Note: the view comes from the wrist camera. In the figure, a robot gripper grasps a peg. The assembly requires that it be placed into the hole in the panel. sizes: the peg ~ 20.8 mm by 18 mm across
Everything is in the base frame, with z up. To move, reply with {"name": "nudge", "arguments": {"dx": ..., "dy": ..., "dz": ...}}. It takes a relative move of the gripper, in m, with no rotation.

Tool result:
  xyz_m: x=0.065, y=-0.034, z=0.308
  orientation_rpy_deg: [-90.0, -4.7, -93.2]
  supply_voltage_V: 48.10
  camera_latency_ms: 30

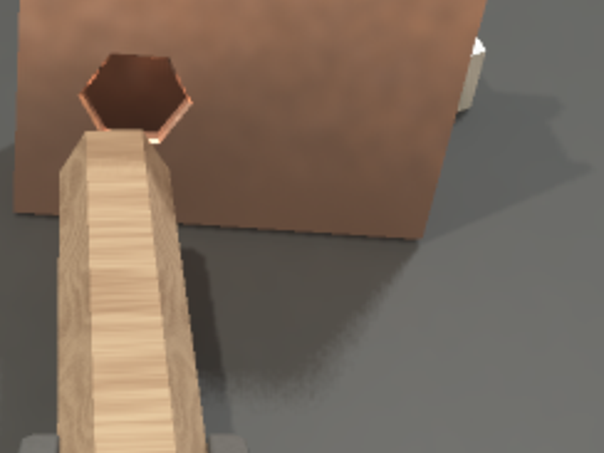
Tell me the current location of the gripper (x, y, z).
x=0.065, y=-0.034, z=0.308
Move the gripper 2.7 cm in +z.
{"name": "nudge", "arguments": {"dx": 0.000, "dy": 0.000, "dz": 0.027}}
